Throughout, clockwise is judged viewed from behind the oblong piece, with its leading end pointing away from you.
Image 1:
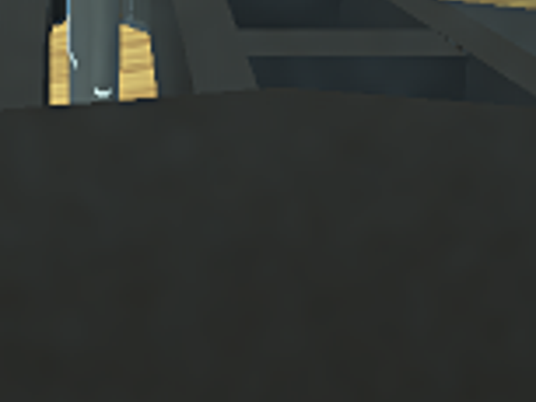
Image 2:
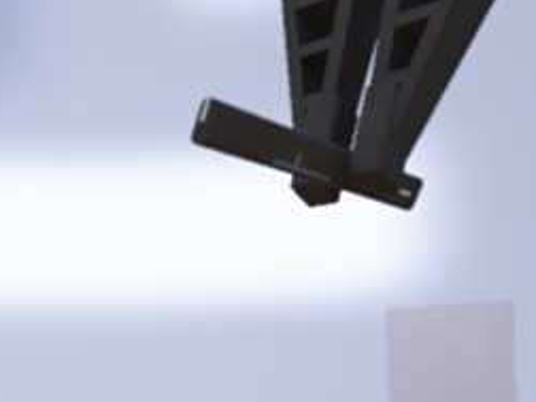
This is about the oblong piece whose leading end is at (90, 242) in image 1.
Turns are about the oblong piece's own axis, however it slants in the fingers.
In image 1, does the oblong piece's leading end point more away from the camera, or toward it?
Away

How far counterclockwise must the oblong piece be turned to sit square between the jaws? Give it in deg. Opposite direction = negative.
-22
